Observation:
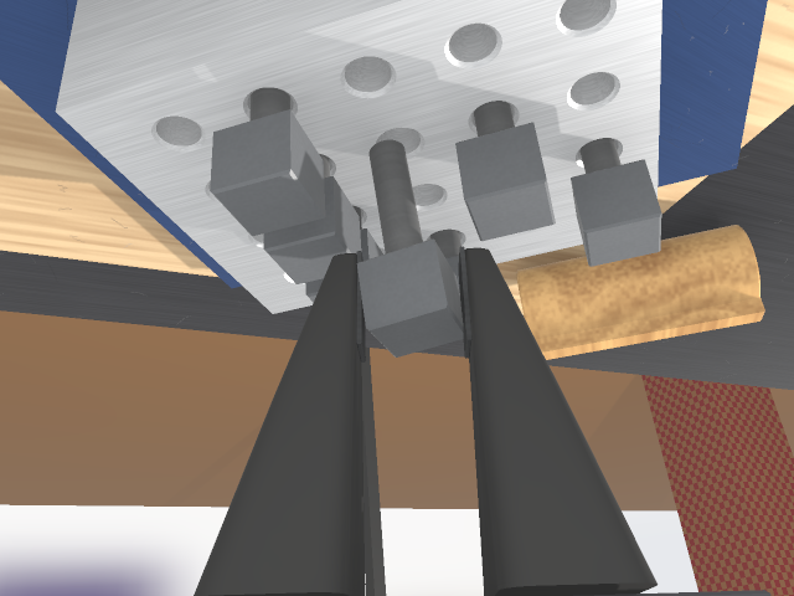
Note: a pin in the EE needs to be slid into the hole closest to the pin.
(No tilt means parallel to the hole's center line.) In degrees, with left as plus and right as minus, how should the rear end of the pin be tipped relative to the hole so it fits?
+4°
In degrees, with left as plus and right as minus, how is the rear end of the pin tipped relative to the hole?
-4°
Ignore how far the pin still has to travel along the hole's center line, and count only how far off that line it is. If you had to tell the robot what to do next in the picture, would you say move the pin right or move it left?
I'd say move it right.
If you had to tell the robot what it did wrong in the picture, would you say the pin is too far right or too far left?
I'd say it's too far left.
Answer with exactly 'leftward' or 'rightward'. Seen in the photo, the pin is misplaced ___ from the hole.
leftward
